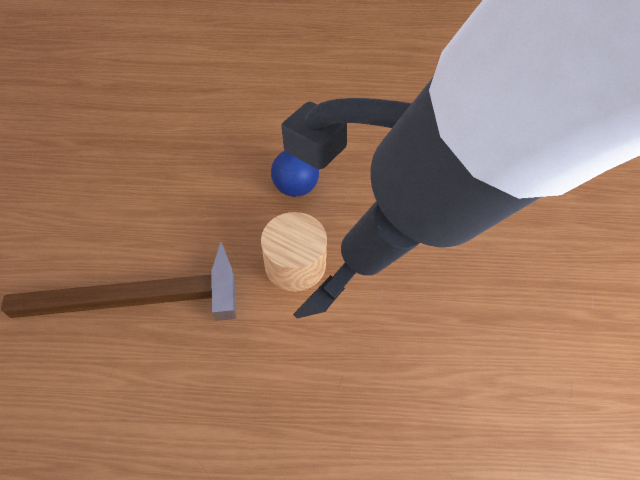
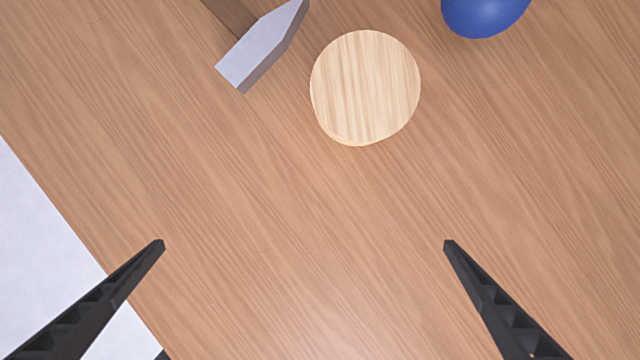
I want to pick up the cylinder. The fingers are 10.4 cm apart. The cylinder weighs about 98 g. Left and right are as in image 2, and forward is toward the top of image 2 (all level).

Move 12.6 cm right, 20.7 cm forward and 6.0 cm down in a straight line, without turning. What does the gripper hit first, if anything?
Nothing
